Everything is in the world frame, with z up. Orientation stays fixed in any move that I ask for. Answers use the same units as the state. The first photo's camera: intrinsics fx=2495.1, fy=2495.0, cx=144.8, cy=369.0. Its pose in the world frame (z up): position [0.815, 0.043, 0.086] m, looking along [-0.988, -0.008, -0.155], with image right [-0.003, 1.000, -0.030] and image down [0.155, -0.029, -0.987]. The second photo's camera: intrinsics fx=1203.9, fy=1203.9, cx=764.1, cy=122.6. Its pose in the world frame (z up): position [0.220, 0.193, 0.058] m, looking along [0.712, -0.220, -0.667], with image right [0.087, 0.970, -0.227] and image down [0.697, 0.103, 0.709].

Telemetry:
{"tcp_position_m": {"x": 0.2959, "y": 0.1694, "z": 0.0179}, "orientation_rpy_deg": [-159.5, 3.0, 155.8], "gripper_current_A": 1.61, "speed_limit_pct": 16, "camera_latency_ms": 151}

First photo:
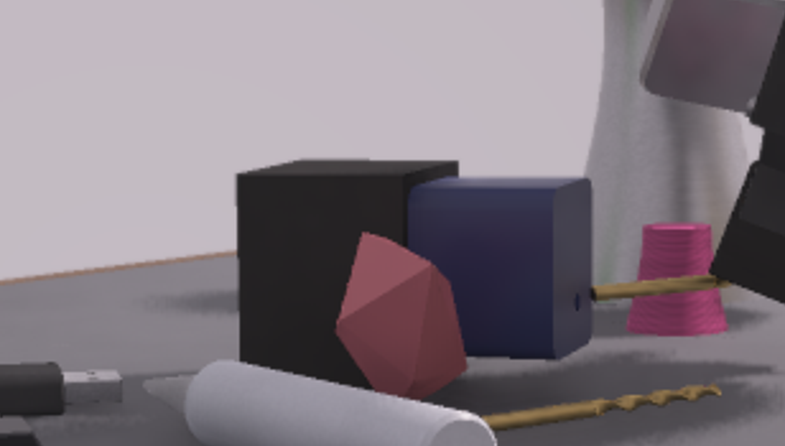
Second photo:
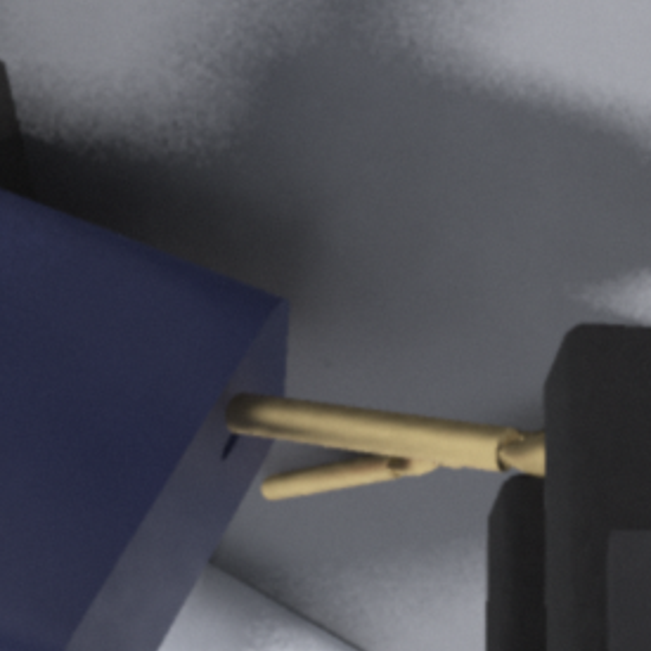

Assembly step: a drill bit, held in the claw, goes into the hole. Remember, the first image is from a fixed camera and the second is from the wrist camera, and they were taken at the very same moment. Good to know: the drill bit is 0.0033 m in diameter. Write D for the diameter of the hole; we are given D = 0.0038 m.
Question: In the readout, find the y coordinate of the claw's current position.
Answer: 0.1694 m
